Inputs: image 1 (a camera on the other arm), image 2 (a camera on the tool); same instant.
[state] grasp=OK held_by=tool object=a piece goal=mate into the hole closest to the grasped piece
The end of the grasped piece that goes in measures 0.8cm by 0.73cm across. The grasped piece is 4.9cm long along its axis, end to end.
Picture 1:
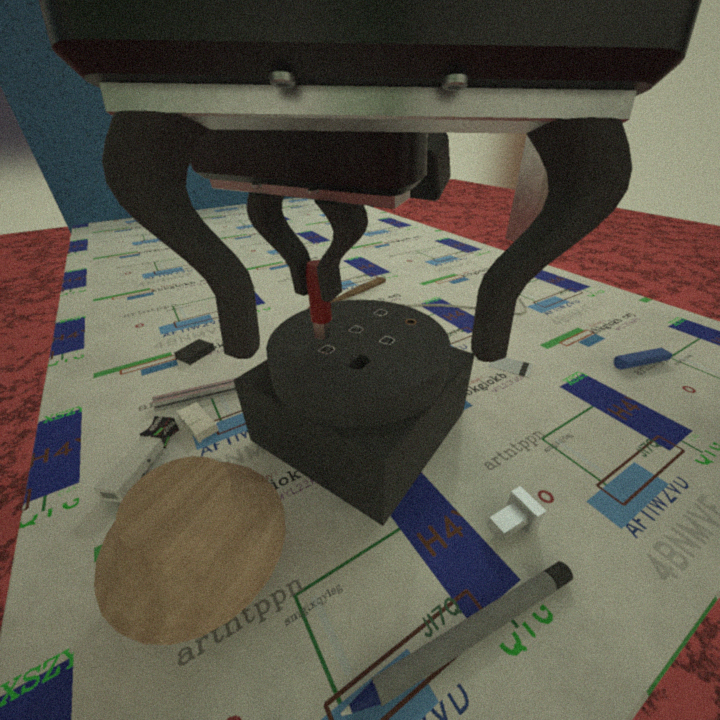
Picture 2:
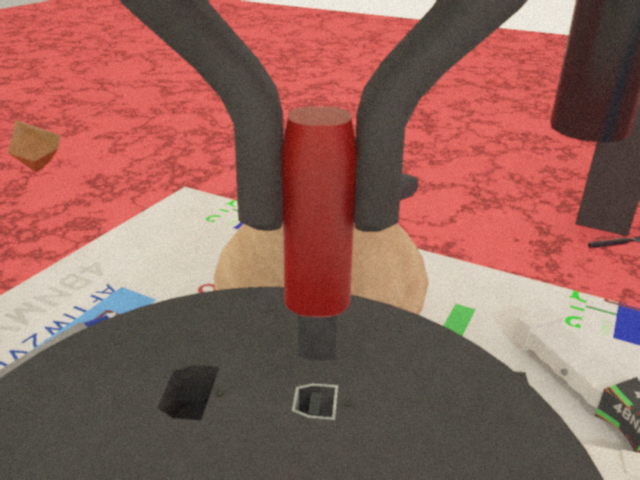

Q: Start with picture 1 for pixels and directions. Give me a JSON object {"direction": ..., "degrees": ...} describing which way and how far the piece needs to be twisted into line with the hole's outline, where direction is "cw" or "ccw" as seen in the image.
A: {"direction": "cw", "degrees": 5}
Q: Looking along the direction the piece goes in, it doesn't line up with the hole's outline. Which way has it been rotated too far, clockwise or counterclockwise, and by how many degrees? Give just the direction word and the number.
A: counterclockwise 5
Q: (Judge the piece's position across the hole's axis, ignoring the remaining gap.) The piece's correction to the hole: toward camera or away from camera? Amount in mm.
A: Away from camera, 2.2 mm.
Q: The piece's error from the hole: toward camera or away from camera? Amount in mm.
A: Toward camera, 2.2 mm.
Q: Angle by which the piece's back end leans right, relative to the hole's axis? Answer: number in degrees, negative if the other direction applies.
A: 0
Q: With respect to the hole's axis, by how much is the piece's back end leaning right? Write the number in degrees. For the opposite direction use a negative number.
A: 0
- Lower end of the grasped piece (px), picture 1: (323, 336)
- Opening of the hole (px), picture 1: (327, 349)
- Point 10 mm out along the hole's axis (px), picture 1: (326, 336)
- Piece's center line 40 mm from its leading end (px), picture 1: (317, 277)
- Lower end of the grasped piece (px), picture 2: (316, 347)
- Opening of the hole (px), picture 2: (315, 400)
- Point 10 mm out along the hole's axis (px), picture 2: (315, 364)
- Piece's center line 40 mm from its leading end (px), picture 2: (319, 165)
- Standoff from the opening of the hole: 11.6 mm
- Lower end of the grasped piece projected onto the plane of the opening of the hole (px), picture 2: (316, 390)
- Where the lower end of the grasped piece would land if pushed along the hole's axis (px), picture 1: (324, 351)
